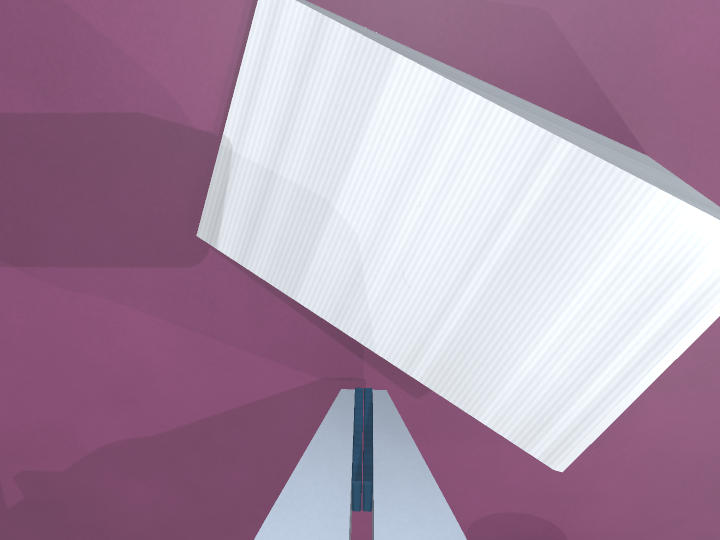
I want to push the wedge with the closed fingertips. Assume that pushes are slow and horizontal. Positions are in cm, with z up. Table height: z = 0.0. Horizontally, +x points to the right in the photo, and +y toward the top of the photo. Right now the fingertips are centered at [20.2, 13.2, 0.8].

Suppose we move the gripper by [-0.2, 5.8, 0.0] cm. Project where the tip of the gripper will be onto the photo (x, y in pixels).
[355, 195]

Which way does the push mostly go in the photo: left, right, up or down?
up

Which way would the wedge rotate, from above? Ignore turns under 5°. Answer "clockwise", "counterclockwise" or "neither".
clockwise
